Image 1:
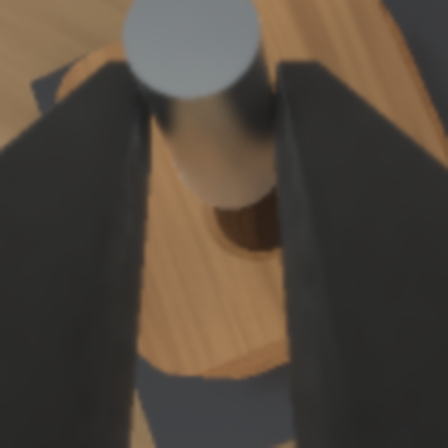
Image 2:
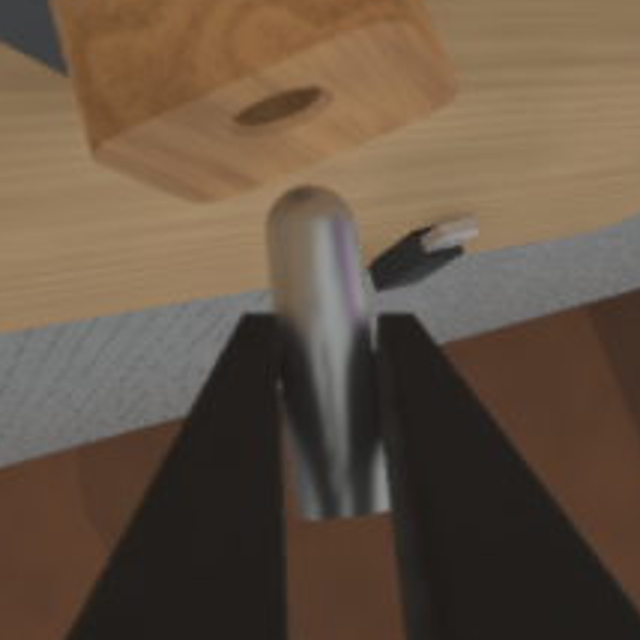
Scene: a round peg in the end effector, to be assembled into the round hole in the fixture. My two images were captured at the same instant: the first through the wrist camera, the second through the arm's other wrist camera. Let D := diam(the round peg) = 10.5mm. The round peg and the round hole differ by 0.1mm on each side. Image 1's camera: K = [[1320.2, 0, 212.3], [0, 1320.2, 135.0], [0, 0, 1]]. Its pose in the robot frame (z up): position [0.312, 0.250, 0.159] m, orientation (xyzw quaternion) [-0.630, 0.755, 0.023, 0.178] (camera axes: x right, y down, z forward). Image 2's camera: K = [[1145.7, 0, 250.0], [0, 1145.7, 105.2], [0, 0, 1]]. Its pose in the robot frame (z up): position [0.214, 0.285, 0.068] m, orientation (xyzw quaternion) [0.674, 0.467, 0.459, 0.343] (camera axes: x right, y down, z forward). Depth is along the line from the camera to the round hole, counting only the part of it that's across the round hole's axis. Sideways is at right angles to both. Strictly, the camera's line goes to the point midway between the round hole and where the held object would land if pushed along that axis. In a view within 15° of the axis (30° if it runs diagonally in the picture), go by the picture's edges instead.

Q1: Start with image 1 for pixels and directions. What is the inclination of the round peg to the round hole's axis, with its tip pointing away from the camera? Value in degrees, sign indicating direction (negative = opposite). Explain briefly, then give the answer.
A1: Tip at (234, 170)
30 mm back along its center line: (199, 59)
If it were straight, that would be at (128, 108)
The difference has a component of 34.2 px towards the camera
At about 11.51 px/mm, that's 34.2 / 11.51 = 3.0 mm
Its rear end leans asin(3.0 / 30) = 6° that way, so its tip points away from the camera
So: 6
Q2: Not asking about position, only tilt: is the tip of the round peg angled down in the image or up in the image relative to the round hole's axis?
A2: Down
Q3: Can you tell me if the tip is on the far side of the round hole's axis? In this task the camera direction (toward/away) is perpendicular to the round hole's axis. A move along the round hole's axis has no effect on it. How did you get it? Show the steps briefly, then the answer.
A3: Image 1: tip at (234, 170), round hole at (258, 201)
Image 2: tip at (305, 186), round hole at (280, 113)
Let g be the gap along the axis, d the offset away from image 1's camera, and s the offset downward in image 1
s ≈ -1.5 mm
In image 1 it looks 3.6 mm out along the axis: 0.3 g + 0.95 d + 0.02 s = 3.6
In image 2 it looks 8.7 mm out along the axis: 0.94 g + 0.21 d - 0.26 s = 8.7
Solving: g = 8.6 mm, d = 1.1 mm
So: Yes
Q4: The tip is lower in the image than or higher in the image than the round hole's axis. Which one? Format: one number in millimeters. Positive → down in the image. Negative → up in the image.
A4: -1.5
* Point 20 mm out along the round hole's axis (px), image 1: (201, 170)
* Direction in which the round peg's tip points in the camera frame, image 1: [0.11, 0.32, 0.94]
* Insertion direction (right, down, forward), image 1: [0.30, 0.19, 0.94]
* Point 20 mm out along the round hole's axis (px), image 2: (337, 277)
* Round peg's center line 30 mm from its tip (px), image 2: (338, 459)
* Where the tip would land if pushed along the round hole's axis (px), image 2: (281, 118)
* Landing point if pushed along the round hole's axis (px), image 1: (257, 183)
